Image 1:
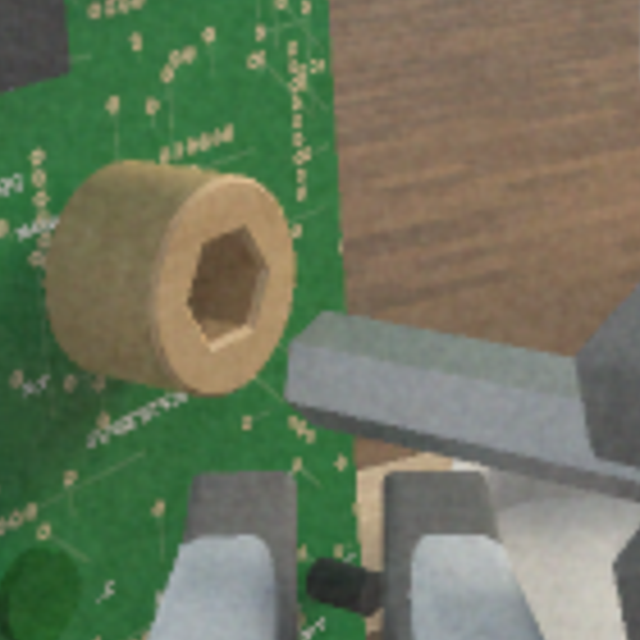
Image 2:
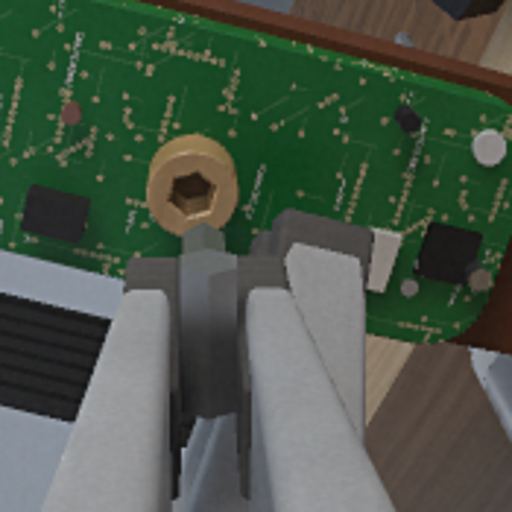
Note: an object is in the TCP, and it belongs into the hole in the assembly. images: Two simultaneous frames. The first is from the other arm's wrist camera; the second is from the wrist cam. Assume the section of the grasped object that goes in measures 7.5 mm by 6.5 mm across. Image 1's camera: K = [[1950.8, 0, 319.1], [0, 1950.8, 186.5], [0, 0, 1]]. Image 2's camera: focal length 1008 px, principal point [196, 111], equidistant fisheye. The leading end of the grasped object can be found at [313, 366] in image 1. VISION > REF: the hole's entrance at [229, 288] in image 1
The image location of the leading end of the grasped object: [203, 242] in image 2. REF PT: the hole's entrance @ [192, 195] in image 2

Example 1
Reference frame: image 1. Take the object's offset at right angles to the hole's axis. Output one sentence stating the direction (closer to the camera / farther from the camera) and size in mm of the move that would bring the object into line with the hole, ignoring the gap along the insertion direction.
Move it 2 mm farther from the camera.
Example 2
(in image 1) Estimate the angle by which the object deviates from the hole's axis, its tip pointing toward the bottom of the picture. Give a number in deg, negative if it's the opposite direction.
0
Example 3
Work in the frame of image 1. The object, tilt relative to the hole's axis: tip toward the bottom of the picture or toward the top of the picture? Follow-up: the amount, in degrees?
0 deg
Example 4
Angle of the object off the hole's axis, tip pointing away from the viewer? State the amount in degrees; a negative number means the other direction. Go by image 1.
0
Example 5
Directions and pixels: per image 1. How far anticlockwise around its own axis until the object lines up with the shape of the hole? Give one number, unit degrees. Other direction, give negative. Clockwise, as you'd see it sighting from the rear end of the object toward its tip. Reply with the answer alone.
-15
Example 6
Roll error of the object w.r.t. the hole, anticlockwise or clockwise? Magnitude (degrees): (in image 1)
Anticlockwise, 15 deg
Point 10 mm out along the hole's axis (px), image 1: [347, 310]
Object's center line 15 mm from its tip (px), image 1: [513, 409]
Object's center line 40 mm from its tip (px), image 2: [208, 365]
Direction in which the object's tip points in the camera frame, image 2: [-0.01, -0.25, 0.97]
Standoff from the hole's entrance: 10 mm
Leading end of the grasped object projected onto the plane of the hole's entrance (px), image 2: [202, 220]
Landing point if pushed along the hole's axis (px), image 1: [195, 341]
